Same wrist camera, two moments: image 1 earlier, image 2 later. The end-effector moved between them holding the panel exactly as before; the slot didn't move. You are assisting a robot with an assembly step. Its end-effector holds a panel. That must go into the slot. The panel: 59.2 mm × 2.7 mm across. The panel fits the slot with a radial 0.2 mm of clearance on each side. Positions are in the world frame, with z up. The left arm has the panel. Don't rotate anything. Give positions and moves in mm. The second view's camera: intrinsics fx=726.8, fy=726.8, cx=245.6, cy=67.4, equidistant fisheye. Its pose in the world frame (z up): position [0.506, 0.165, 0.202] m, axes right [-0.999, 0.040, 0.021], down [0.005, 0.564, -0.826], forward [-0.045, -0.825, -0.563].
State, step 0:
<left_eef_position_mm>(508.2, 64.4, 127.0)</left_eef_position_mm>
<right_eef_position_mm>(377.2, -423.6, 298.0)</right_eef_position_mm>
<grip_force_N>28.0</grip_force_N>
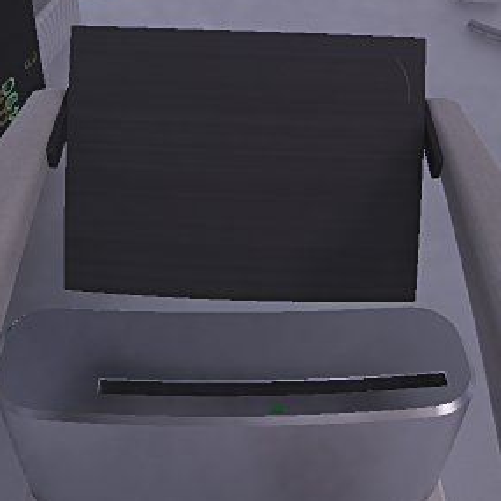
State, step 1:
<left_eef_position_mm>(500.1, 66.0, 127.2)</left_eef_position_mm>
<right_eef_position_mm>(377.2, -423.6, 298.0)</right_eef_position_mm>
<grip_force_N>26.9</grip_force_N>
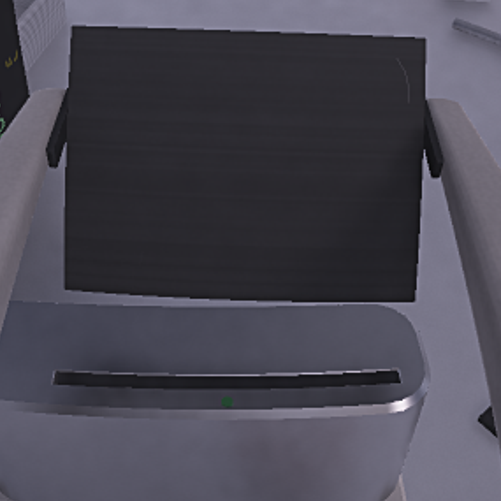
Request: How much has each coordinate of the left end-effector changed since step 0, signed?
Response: (-8.1, 1.6, 0.2)

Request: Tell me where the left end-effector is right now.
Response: (500.1, 66.0, 127.2)

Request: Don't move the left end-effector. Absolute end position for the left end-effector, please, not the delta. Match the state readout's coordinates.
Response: (500.1, 66.0, 127.2)
